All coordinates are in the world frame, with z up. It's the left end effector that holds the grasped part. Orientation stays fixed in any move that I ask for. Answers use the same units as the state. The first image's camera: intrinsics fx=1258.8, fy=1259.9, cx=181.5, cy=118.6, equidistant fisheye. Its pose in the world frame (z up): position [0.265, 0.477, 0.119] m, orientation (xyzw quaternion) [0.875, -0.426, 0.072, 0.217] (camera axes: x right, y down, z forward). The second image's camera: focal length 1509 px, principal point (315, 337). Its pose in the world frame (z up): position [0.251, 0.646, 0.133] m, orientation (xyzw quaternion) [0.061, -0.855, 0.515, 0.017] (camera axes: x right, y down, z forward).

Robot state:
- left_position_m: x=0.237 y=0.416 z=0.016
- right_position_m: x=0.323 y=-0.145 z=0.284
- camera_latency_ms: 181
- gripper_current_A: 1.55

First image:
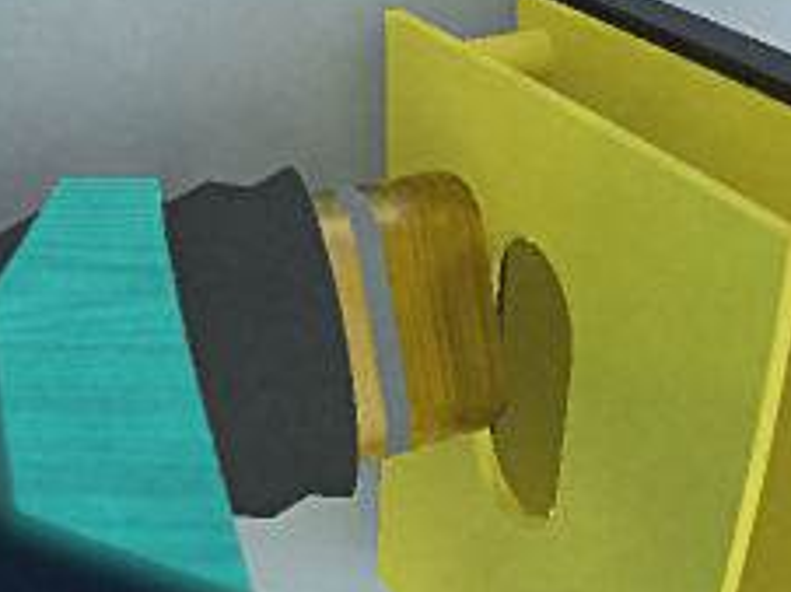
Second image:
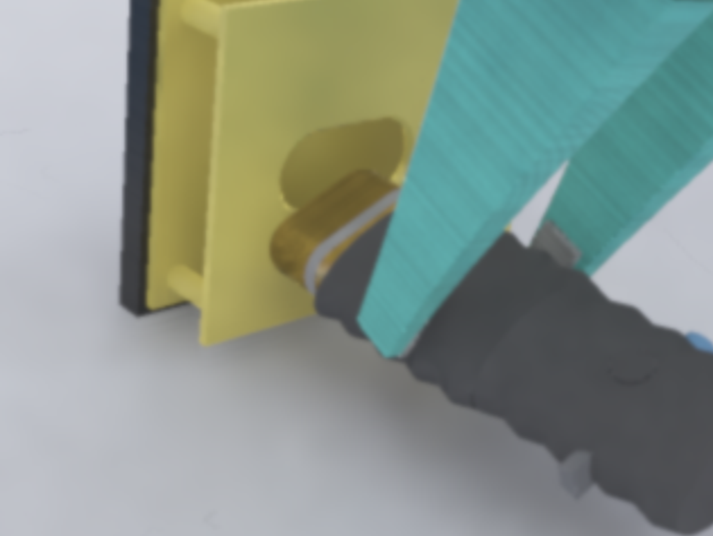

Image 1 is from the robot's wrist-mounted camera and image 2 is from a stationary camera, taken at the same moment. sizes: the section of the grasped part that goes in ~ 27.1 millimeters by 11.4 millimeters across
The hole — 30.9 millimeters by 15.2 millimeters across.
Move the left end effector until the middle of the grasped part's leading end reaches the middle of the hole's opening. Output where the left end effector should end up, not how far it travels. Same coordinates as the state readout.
x=0.233 y=0.412 z=0.025
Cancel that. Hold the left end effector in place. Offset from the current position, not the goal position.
x=0.000 y=0.000 z=0.000
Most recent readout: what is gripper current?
1.55 A
